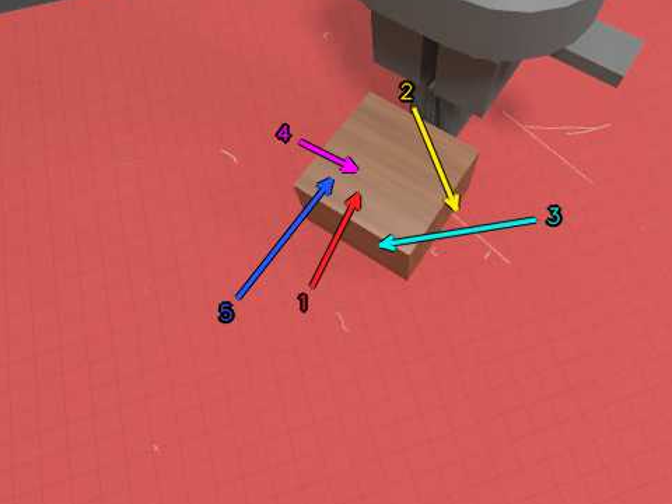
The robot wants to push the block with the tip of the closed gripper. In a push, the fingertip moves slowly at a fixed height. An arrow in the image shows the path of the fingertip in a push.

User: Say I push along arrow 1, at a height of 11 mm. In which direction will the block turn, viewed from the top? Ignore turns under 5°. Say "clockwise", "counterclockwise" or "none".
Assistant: clockwise
